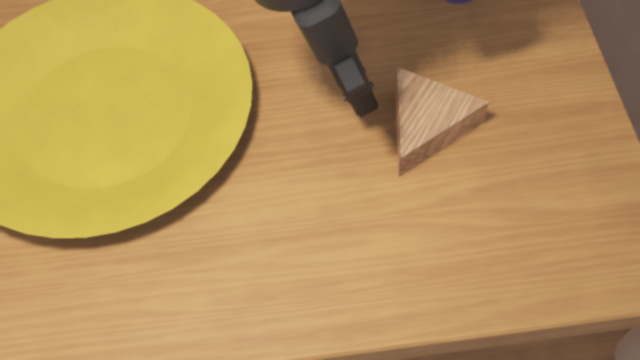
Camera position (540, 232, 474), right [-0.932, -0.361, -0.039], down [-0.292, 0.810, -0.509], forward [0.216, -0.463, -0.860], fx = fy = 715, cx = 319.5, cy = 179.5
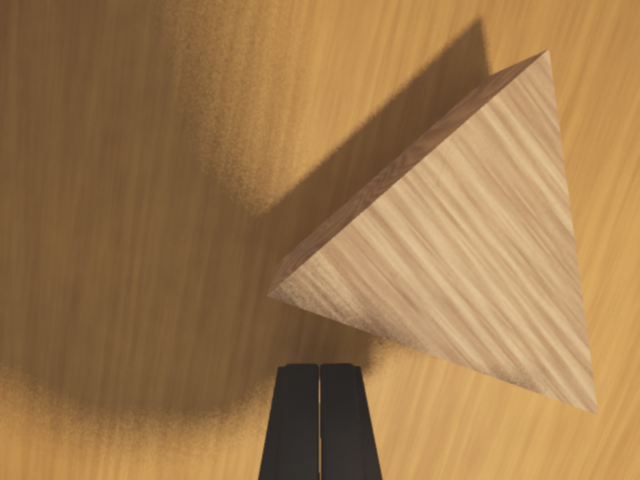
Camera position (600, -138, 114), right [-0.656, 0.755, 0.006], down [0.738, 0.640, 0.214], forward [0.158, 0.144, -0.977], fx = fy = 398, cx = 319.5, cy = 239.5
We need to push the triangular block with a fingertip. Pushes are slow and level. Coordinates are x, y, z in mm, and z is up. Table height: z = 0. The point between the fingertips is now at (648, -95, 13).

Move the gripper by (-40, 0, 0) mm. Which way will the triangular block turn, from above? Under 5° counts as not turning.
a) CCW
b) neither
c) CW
b

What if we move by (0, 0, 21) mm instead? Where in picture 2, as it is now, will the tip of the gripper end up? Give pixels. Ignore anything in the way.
(319, 440)

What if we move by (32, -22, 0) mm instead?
(188, 416)
